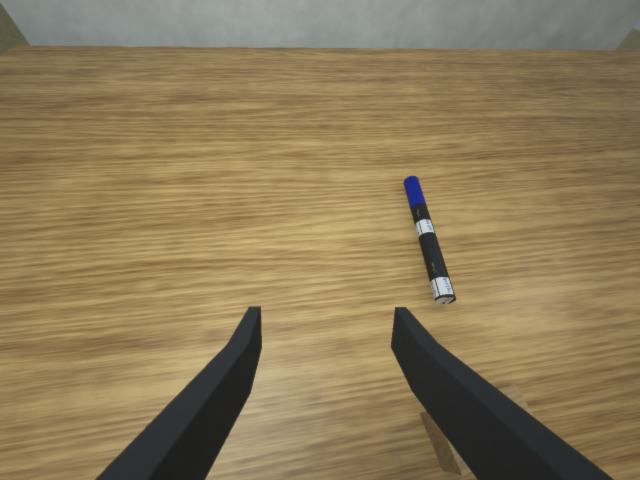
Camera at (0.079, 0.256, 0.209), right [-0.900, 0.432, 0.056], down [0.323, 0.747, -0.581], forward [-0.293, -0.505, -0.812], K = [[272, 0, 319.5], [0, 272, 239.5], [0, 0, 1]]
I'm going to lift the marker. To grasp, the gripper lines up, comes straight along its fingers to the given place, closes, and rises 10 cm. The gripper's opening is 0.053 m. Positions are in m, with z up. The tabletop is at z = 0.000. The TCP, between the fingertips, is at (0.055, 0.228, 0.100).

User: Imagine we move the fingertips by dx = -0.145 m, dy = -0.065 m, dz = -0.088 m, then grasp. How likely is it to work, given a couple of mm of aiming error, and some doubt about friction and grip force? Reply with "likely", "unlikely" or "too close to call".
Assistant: likely
